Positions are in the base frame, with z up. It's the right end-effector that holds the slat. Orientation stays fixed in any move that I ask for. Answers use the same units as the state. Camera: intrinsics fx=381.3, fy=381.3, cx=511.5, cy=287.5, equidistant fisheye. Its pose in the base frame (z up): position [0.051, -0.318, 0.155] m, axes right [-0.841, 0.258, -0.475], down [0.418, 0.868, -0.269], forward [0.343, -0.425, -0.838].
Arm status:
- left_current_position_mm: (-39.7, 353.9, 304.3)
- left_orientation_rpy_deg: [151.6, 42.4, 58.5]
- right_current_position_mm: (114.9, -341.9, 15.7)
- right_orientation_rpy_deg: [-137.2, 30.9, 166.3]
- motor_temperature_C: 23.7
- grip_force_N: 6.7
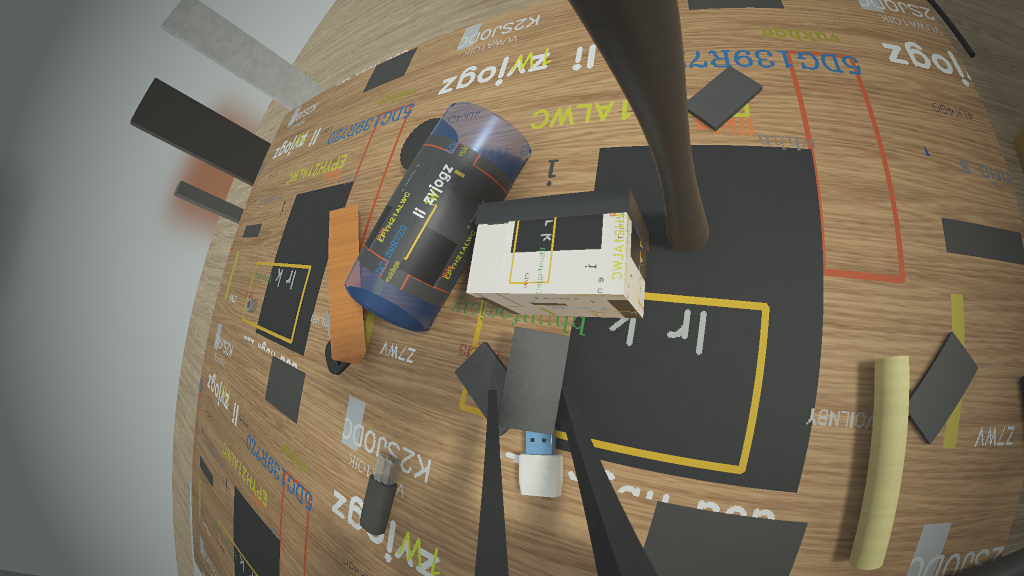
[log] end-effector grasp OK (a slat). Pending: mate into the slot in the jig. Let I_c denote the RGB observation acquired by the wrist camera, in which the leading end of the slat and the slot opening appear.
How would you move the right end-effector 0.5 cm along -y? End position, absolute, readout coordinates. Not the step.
(114.9, -346.9, 15.7)
